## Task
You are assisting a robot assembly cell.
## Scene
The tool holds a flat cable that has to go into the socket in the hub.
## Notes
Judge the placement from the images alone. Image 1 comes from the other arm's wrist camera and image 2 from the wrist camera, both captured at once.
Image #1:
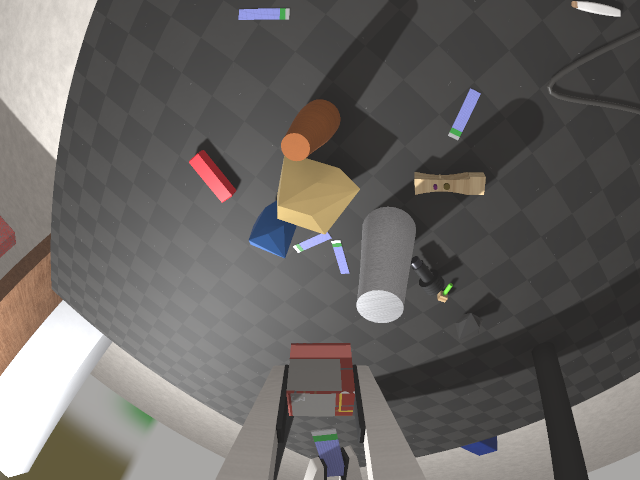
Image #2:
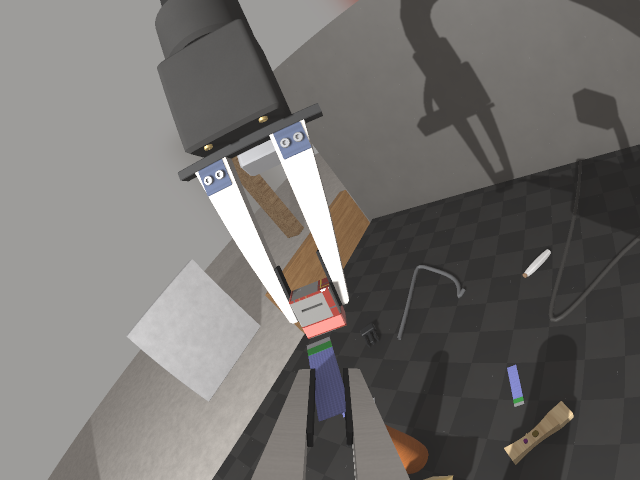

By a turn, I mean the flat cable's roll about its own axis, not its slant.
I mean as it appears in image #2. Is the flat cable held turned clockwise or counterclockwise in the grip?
Counterclockwise
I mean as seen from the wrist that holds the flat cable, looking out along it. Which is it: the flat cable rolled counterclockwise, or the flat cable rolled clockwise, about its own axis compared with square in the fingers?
Counterclockwise
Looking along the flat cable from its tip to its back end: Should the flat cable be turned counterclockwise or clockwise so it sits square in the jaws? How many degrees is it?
21° counterclockwise
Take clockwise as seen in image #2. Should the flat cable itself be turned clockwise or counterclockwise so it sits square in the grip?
Clockwise
